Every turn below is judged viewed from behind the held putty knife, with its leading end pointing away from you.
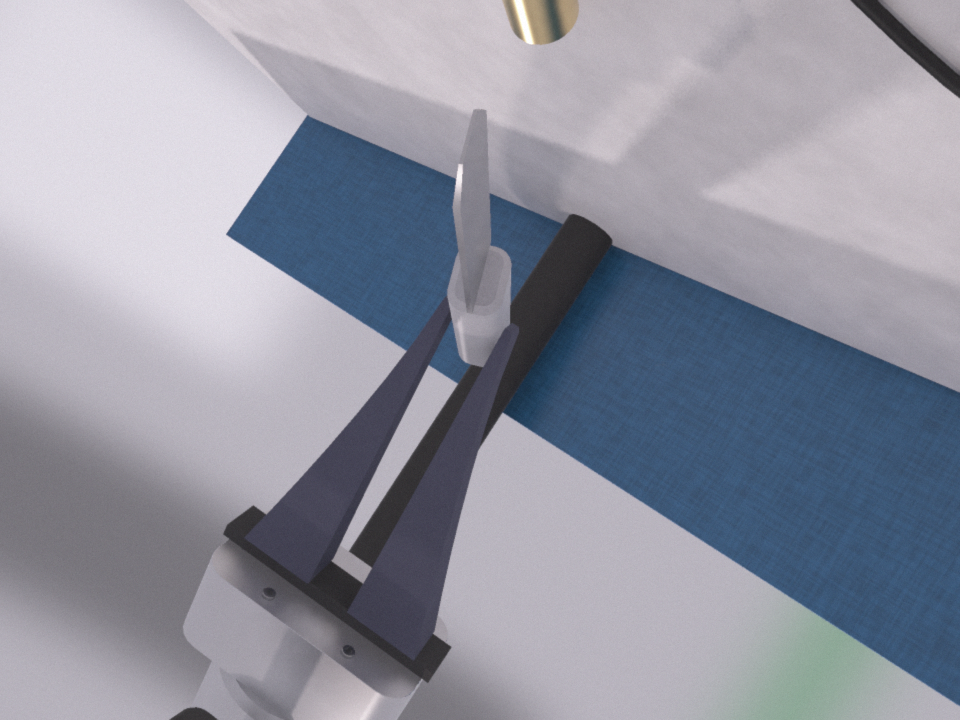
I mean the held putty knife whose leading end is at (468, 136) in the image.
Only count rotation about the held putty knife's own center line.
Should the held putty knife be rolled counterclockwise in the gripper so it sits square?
Yes

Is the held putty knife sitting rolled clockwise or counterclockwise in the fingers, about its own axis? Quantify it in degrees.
Clockwise, 20°
